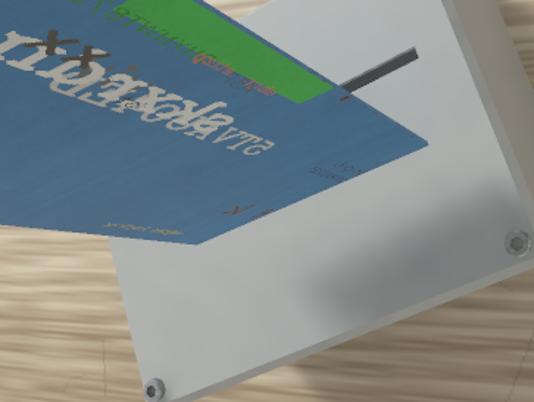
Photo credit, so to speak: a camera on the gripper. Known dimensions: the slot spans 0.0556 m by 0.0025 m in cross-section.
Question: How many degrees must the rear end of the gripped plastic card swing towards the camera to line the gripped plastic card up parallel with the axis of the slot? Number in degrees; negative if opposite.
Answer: -1.1
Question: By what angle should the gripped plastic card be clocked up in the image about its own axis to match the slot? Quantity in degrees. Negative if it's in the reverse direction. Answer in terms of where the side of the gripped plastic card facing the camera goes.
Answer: 0.2
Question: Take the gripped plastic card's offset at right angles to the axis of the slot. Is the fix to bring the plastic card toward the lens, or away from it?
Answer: Away from the lens, 11 mm.
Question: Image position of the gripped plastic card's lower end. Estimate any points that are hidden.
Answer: (308, 195)
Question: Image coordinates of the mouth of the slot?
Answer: (312, 105)
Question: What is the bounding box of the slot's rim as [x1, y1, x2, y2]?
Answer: [216, 47, 418, 158]
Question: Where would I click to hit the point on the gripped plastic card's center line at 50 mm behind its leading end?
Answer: (111, 141)
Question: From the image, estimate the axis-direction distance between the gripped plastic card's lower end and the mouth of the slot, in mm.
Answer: 13 mm
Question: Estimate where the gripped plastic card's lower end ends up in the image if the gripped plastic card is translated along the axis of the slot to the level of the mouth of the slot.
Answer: (341, 194)
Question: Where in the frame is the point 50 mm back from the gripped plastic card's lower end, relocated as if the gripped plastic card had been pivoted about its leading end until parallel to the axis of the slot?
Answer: (92, 196)
